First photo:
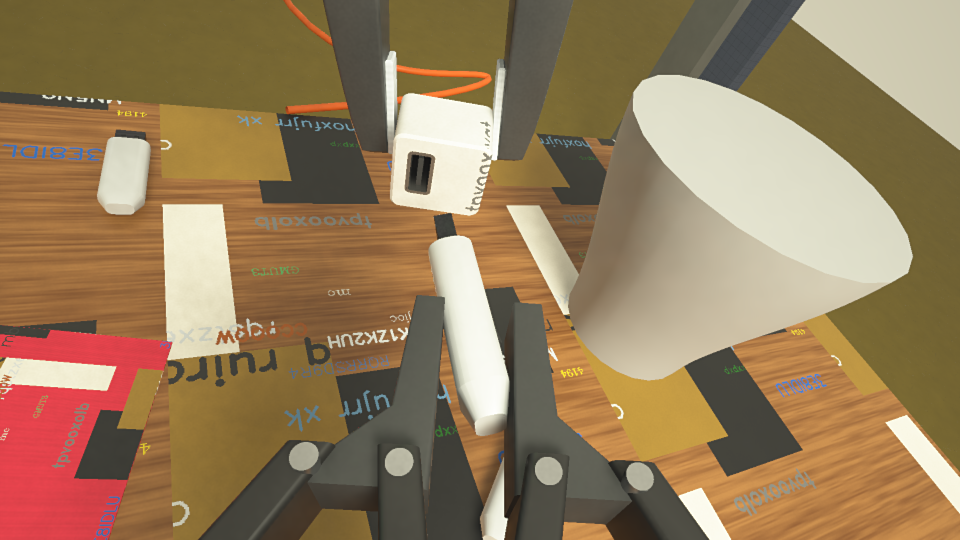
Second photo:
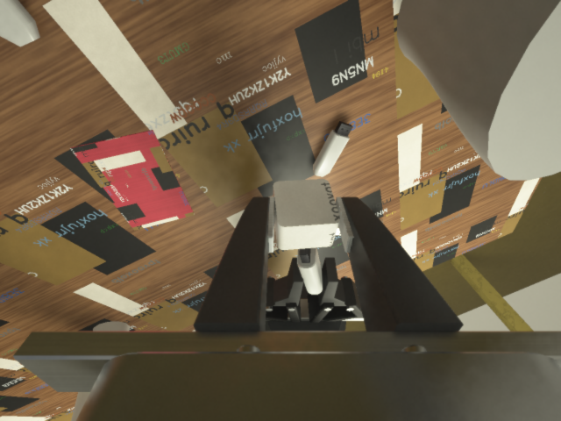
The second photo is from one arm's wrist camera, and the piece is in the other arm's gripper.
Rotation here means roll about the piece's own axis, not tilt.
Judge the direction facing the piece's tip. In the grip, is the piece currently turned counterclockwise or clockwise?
clockwise
